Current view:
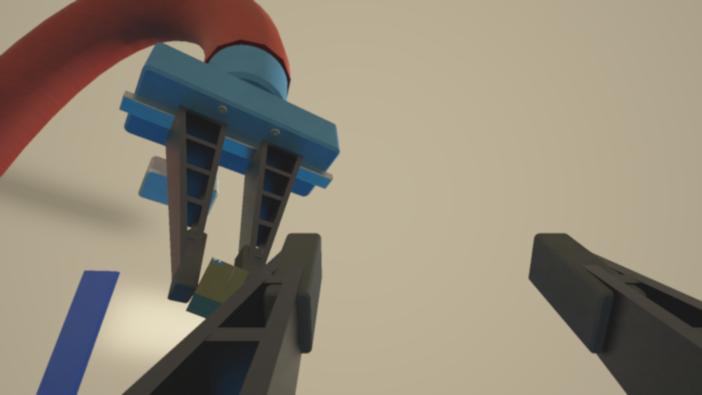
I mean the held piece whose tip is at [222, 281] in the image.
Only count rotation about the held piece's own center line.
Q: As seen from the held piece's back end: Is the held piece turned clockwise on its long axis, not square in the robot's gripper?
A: No
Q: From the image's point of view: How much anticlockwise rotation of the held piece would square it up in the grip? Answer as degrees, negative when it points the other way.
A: 11
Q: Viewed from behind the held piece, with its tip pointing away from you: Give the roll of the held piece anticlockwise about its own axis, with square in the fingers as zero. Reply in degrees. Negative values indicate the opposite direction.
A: 11
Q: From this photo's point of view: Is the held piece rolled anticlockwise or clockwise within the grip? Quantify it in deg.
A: Clockwise, 11 degrees
